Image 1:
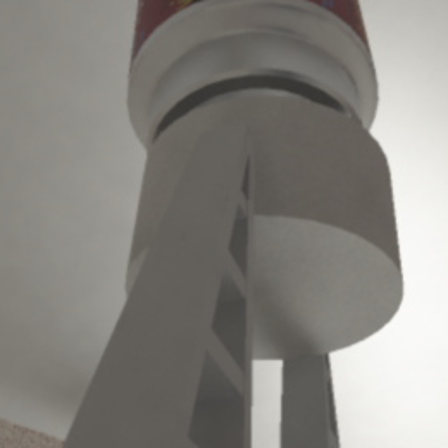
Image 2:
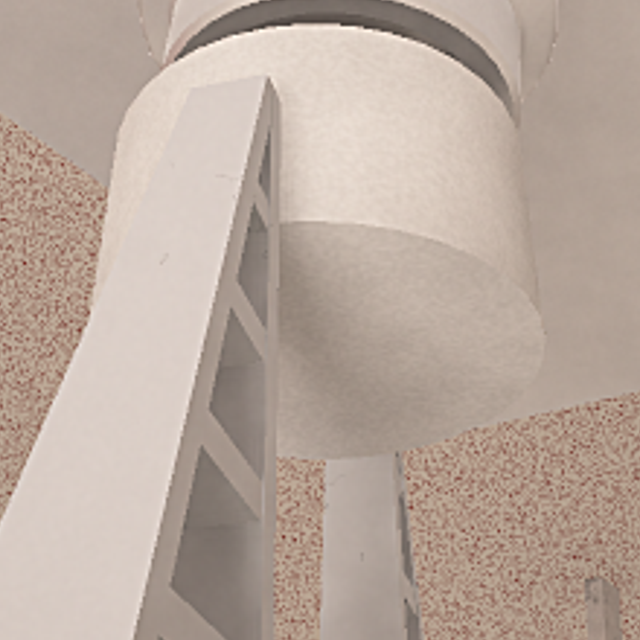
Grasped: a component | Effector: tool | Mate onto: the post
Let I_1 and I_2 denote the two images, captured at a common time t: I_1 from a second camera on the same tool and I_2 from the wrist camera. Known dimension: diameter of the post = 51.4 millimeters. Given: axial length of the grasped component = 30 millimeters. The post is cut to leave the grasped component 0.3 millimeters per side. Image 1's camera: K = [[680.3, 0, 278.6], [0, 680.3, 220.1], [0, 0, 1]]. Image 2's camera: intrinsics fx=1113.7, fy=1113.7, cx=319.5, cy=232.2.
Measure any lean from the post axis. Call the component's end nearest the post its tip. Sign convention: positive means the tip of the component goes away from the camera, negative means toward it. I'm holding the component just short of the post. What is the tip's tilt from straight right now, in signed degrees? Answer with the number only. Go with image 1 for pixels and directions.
-3

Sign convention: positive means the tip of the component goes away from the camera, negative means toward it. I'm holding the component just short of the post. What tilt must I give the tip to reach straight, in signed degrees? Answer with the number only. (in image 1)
3

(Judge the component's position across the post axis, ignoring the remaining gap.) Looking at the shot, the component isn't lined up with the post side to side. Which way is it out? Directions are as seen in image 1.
Right

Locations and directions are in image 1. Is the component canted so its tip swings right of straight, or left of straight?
Right

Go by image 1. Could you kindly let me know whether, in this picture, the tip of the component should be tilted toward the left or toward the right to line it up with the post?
The tip should be tilted toward the left.

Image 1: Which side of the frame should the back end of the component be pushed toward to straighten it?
Right
